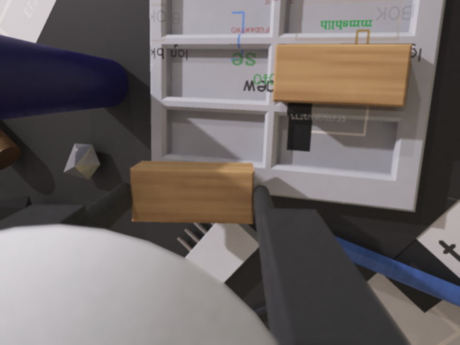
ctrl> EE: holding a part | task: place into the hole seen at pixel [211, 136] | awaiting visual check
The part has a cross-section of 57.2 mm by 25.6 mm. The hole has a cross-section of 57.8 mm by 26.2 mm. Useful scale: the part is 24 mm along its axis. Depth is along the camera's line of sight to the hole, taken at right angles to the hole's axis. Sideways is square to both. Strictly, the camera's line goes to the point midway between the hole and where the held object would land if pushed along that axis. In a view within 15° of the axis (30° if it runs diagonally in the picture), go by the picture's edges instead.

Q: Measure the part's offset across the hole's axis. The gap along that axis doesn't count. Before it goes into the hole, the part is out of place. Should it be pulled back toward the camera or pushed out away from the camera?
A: Pulled back
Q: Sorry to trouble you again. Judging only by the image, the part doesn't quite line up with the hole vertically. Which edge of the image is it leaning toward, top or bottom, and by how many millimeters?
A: Bottom, 21 mm
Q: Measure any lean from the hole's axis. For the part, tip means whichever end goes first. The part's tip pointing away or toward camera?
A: away
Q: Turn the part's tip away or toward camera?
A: toward
